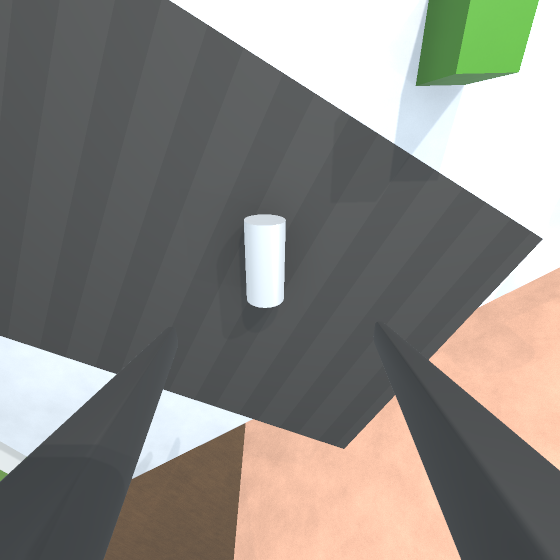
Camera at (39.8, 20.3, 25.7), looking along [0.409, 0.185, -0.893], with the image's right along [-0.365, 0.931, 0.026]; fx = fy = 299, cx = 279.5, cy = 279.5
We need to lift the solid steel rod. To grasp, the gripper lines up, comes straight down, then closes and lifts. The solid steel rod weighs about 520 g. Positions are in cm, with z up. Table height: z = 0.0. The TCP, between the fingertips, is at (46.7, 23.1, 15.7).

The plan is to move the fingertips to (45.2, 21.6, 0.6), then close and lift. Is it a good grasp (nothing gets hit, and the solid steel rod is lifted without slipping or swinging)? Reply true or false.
false

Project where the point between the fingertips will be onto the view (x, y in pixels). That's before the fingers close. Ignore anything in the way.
(262, 202)
